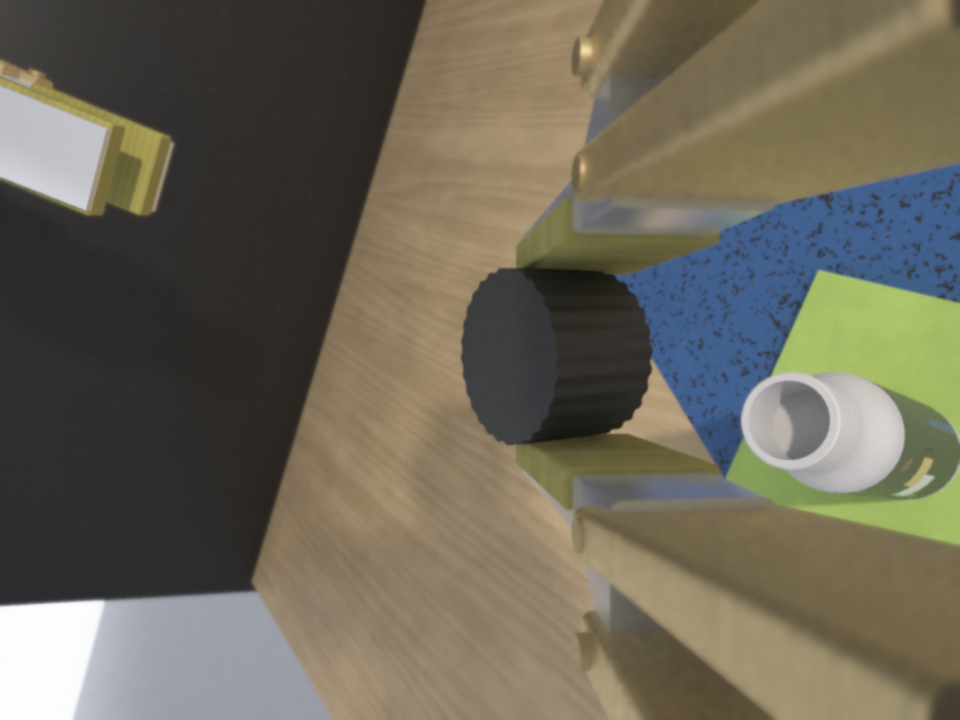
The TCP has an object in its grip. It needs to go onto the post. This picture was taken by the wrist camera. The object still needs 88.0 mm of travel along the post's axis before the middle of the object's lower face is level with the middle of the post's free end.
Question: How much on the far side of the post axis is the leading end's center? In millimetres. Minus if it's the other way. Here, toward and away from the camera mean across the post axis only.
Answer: +4

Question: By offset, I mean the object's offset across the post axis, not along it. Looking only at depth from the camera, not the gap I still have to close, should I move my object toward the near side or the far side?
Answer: Toward the near side.

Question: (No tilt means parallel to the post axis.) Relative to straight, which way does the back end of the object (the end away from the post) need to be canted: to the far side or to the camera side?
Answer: Camera side
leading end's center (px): [592, 352]
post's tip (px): [787, 419]
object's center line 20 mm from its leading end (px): [514, 356]
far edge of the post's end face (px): [743, 407]
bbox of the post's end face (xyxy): [742, 373, 837, 467]
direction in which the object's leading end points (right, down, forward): [0.87, -0.04, 0.50]
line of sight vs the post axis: 24°
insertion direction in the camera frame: [0.75, 0.18, 0.64]
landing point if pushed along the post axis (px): [776, 404]
